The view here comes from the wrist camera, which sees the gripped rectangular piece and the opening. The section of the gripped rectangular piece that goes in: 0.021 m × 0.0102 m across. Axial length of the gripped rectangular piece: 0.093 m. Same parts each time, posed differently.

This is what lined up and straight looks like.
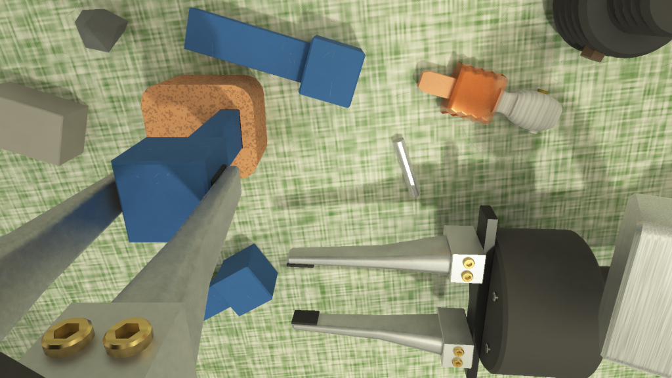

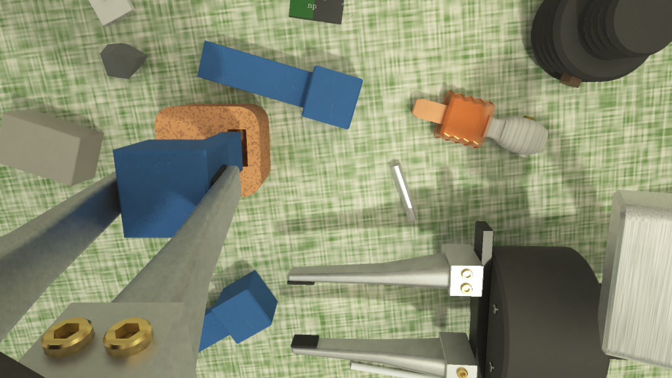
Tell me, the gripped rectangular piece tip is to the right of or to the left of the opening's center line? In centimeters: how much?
0.01 cm left
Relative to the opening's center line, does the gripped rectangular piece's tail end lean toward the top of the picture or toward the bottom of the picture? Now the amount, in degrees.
0.2° down
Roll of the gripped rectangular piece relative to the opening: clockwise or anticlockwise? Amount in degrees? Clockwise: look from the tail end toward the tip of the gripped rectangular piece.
0.0°
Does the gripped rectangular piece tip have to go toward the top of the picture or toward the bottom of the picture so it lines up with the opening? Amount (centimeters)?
0.00 cm
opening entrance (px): (237, 148)
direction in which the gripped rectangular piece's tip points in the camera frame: [0.00, -0.24, 0.97]

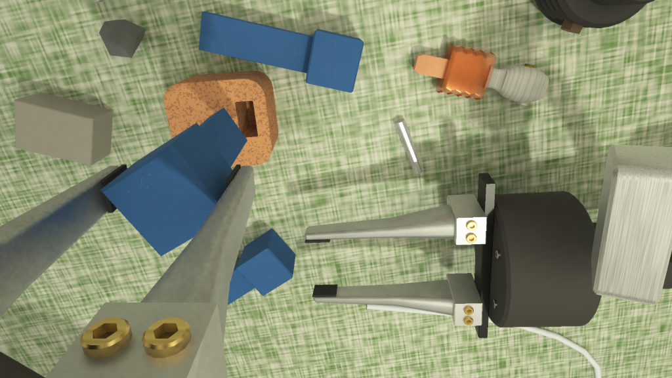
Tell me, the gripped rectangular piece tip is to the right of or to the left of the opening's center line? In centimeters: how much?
0.53 cm left
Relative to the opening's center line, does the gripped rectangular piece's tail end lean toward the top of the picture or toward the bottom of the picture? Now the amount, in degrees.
0.5° down
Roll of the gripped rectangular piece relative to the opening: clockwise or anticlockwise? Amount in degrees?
27.3° anticlockwise
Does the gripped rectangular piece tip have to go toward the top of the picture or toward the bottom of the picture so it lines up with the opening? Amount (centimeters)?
0.07 cm down
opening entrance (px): (246, 119)
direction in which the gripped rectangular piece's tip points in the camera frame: [-0.02, -0.40, 0.92]

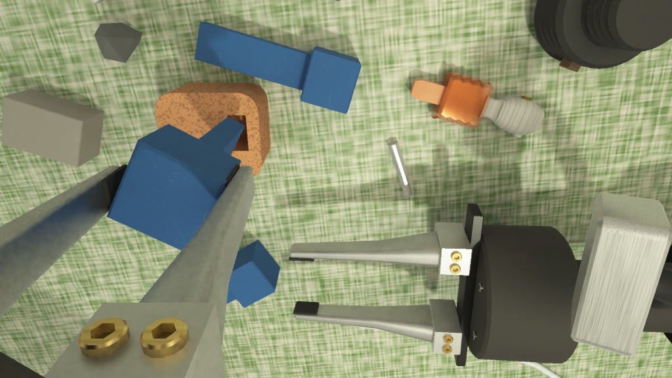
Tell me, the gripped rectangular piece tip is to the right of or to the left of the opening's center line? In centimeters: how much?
0.11 cm left
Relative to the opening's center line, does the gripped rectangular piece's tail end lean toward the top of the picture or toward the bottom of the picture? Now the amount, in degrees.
3.6° up
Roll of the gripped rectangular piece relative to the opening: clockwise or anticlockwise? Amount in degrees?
29.2° clockwise
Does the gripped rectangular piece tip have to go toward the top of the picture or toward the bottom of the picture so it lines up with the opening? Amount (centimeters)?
0.25 cm down
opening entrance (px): (238, 133)
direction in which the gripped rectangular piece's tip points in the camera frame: [-0.02, -0.33, 0.94]

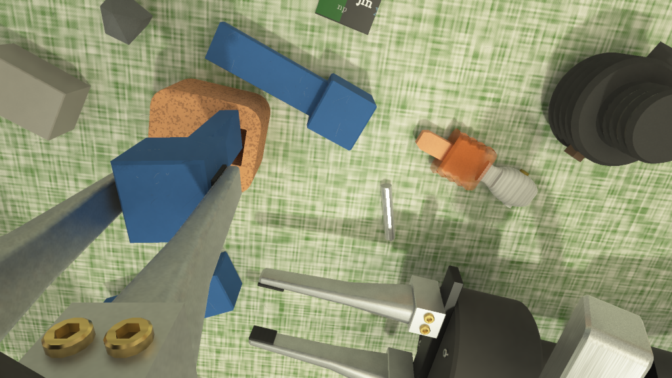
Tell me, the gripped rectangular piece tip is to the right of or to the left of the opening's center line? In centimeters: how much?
0.05 cm left
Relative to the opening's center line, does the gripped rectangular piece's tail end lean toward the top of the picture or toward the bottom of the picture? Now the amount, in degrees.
0.1° up
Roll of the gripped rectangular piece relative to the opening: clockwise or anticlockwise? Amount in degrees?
14.2° anticlockwise
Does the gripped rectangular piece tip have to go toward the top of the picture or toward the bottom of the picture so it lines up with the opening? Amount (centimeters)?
0.98 cm down
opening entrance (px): (234, 146)
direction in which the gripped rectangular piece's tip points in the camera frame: [0.00, -0.39, 0.92]

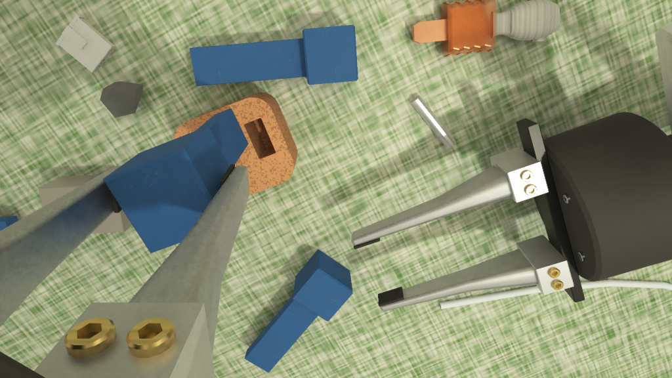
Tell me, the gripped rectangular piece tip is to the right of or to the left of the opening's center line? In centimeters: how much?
1.30 cm left
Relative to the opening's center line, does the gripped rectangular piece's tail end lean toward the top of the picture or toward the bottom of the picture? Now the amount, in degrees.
5.8° down
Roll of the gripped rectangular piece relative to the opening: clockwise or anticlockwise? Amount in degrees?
0.2° anticlockwise
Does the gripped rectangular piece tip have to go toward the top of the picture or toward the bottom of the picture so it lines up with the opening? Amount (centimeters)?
0.71 cm down
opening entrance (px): (260, 138)
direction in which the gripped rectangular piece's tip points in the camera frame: [0.00, -0.39, 0.92]

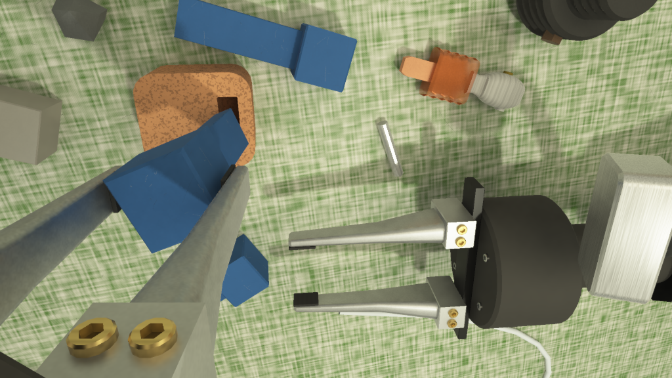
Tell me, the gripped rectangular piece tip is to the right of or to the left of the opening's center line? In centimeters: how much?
0.10 cm right
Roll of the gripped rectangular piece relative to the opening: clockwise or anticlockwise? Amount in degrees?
22.1° anticlockwise
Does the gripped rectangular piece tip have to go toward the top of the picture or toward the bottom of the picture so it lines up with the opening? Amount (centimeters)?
0.58 cm up
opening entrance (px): (229, 117)
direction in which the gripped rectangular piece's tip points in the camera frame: [0.00, -0.39, 0.92]

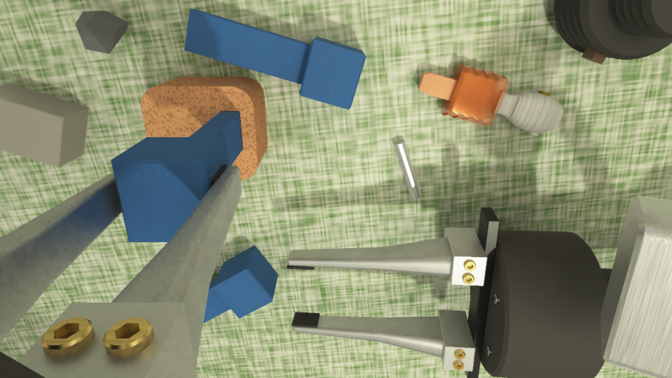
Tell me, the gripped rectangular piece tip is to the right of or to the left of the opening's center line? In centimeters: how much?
0.00 cm
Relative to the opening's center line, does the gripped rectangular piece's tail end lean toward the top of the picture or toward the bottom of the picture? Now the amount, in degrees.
0.3° up
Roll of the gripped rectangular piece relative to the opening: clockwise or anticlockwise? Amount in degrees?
0.0°
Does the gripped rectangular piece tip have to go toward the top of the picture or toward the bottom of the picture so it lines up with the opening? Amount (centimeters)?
0.00 cm
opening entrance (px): (231, 130)
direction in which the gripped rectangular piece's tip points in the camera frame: [0.00, -0.38, 0.92]
